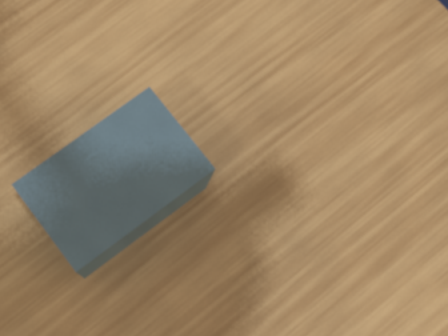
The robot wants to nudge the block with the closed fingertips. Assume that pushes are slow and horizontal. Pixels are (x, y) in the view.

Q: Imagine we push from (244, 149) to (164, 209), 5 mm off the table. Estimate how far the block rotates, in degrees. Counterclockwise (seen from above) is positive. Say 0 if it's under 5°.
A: -21
